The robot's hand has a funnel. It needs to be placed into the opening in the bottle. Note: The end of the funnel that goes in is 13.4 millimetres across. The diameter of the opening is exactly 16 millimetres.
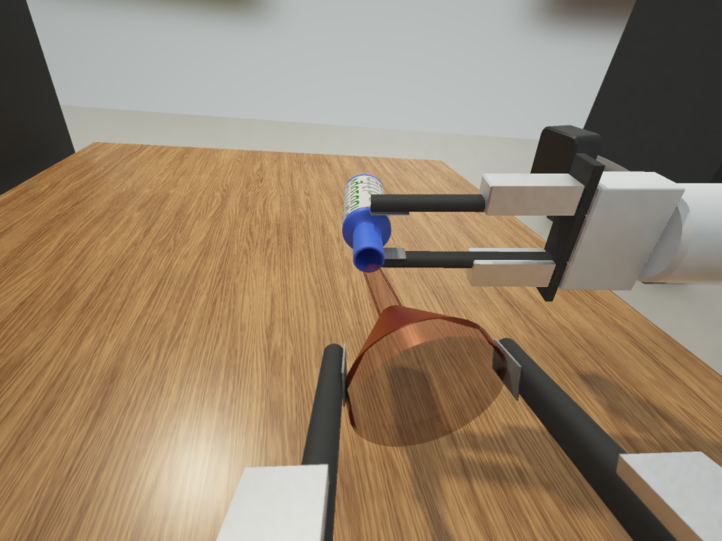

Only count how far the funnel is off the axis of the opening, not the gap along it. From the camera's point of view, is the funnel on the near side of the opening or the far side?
The far side.
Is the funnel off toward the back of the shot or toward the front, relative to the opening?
Toward the back
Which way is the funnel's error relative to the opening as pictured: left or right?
Right
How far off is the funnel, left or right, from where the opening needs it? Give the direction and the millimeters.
1 mm right
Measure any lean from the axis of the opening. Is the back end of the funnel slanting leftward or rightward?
It slants rightward.
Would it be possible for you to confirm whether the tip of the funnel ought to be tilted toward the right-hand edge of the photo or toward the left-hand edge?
It ought to be tilted toward the right-hand edge.
